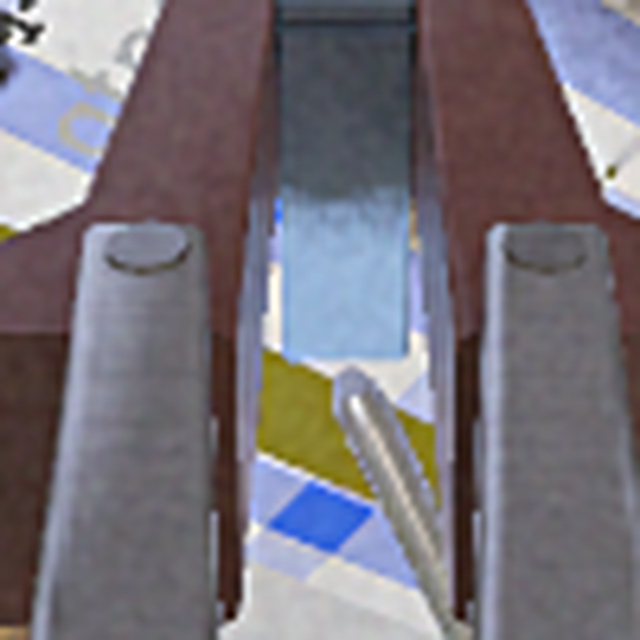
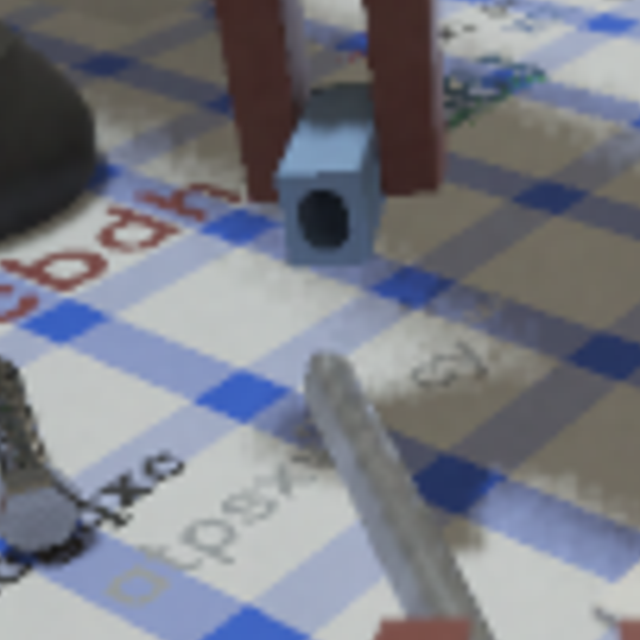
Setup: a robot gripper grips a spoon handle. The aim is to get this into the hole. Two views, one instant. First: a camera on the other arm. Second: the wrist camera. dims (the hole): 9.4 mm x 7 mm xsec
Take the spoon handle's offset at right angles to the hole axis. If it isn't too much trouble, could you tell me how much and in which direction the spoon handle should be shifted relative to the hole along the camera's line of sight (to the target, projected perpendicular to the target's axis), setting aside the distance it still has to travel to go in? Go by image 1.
11.9 mm toward the camera

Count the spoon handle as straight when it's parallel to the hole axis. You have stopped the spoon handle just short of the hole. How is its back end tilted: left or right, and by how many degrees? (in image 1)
Right, 19.6°
